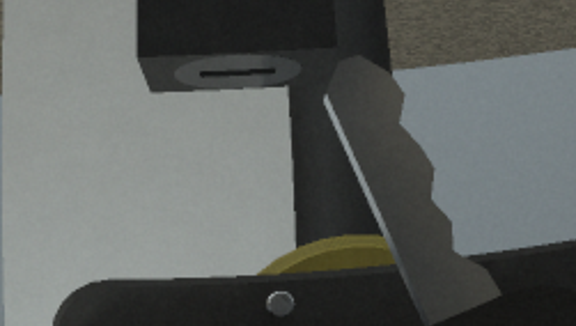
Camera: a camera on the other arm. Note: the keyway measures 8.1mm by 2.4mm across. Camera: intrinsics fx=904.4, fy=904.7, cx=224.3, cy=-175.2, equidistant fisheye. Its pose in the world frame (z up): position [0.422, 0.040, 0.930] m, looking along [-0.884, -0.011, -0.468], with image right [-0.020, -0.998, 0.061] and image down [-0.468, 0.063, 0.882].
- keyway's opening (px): [238, 72]
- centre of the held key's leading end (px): [347, 62]
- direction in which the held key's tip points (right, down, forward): [-0.32, -0.68, 0.66]

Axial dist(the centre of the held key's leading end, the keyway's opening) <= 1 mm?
yes
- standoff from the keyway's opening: 0.7 mm
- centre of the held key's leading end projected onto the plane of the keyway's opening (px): [347, 56]
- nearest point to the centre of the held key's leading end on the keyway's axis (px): [238, 78]

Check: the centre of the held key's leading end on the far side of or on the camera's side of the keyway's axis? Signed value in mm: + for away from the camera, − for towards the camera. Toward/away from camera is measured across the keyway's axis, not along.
-2.9

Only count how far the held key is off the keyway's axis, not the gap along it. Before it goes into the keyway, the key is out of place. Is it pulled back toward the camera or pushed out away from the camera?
Pulled back

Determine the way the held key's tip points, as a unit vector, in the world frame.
[-0.26, 0.27, -0.93]

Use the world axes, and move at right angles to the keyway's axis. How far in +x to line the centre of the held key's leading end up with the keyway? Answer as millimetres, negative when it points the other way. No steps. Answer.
-3.6

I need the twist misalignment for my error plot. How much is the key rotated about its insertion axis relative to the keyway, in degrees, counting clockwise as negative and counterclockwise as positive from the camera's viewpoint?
-6°

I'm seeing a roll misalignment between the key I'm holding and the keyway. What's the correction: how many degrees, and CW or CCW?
6° CCW

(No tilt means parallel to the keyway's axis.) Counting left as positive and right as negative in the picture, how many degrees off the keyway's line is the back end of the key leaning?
-17°

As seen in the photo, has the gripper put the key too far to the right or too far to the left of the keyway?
It has put it too far to the right.

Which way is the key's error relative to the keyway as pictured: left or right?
Right

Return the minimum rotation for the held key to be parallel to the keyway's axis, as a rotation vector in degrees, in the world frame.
[-16, -12, 1]

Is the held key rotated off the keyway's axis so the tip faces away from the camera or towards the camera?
away

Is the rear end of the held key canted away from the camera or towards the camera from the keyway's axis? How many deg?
towards, 11°

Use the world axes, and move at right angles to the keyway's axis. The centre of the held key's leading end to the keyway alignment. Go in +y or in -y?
+y
